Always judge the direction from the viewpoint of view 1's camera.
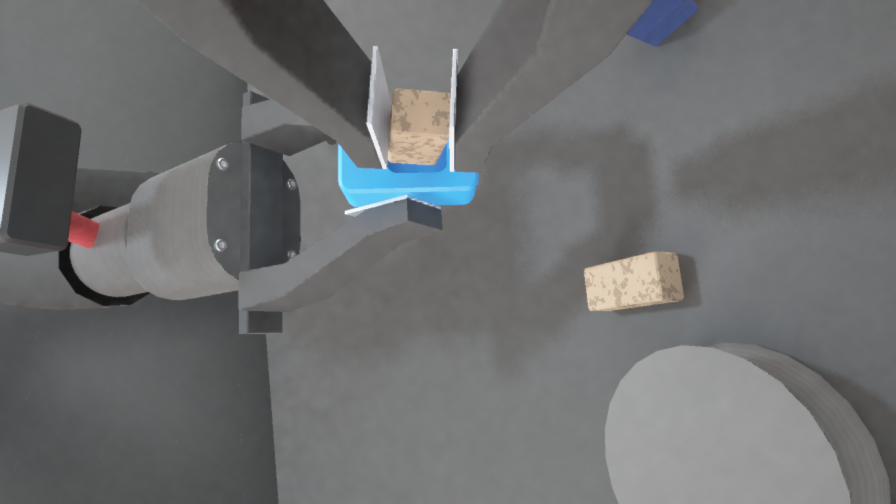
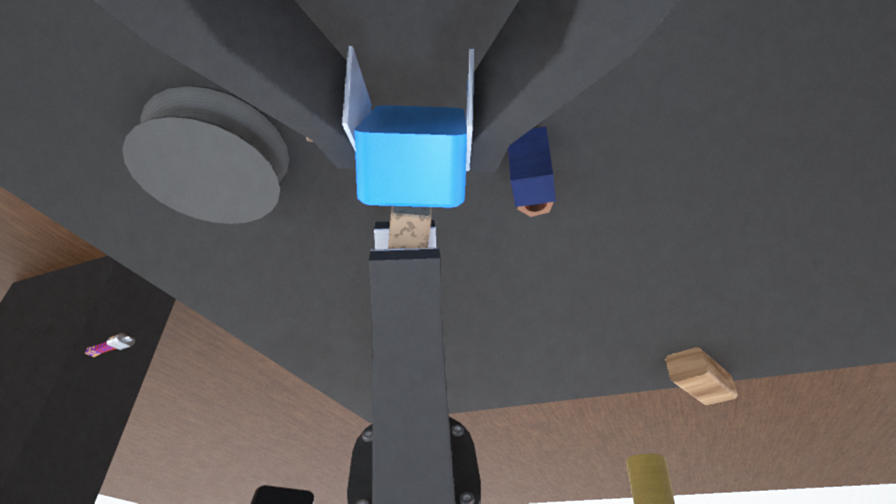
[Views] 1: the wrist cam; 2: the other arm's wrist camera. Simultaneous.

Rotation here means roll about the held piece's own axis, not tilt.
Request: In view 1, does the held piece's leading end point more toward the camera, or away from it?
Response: away
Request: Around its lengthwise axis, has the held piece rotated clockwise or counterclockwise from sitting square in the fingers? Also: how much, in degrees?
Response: 1° counterclockwise
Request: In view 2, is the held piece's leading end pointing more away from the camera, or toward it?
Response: toward
